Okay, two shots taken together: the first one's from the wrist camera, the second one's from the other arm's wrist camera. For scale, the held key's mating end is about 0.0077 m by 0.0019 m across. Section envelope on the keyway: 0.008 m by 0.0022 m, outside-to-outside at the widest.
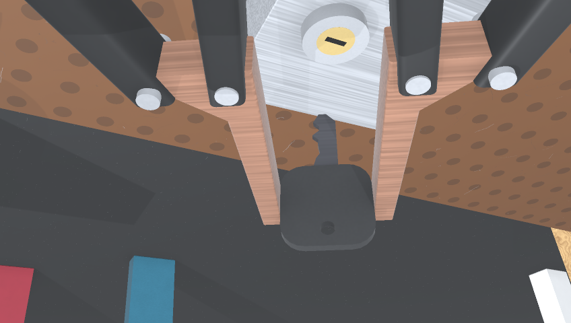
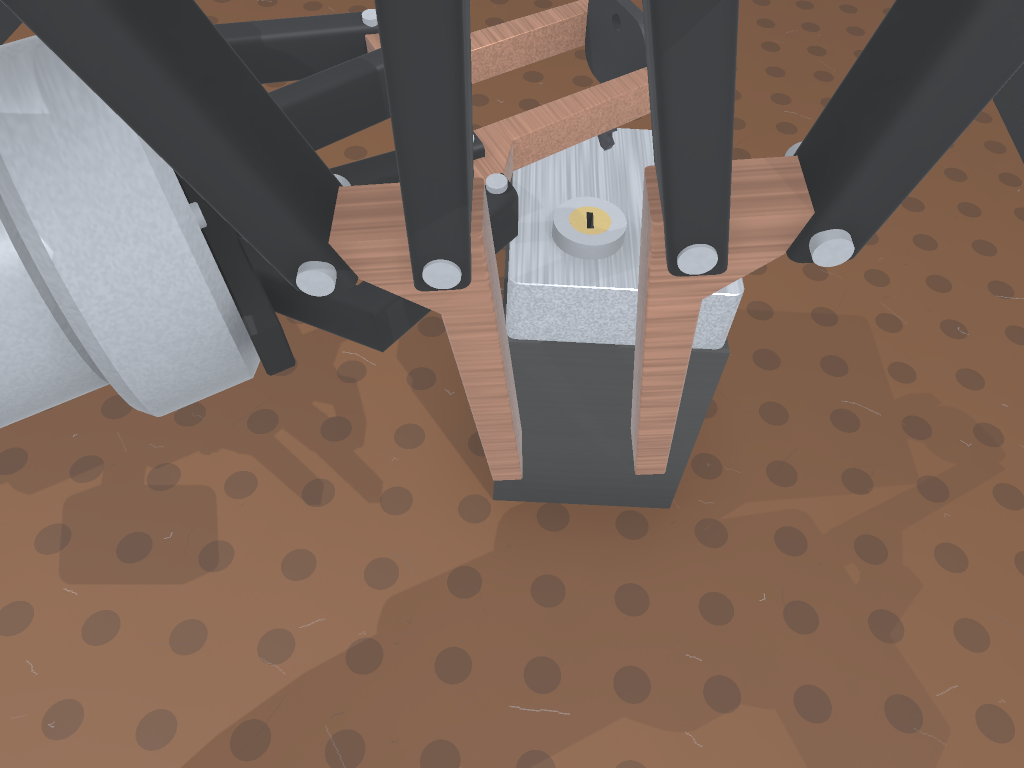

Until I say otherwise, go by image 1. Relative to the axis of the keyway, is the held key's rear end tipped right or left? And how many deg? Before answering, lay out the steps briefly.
Tip at x=322, y=116
30 mm back along its center line: x=326, y=199
If it were straight, that would be at x=334, y=203
The difference has a component of 6.8 px left
At about 3.63 px/mm, that's 6.8 / 3.63 = 1.9 mm
Its rear end leans asin(1.9 / 30) = 4° that way, so its tip points right
Answer: 4 degrees left
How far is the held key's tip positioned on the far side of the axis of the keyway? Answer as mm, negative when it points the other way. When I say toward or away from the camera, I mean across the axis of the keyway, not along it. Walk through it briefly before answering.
Image 1: tip at x=322, y=116, keyway at x=335, y=41
Image 2: tip at x=605, y=147, keyway at x=590, y=220
Let g be the gap along the axis, d the offset away from image 1's camera, and s the offset to the right in image 1
s ≈ -8.0 mm
In image 1 it looks 21.3 mm out along the axis: 0.73 g + 0.69 d + 0.02 s = 21.3
In image 2 it looks 1.1 mm across the axis (right is positive): 0.73 d - 0.68 s = 1.1
Solving: g = 35.0 mm, d = -5.9 mm
Answer: -5.9
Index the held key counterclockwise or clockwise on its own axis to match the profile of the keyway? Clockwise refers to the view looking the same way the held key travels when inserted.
Clockwise
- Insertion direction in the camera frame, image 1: [-0.07, -0.85, 0.52]
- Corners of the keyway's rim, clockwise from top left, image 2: x=586, y=212, x=593, y=212, x=593, y=228, x=587, y=228
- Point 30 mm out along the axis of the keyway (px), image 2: x=602, y=141
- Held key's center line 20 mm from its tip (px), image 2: x=612, y=87
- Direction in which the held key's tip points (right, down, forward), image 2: [0.00, 0.54, 0.84]
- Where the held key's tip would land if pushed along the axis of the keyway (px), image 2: x=590, y=241
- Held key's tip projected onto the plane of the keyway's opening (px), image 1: x=311, y=33
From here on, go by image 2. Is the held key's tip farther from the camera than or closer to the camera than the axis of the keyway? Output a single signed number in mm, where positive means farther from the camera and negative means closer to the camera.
-9.9
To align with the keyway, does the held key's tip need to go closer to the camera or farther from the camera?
Farther
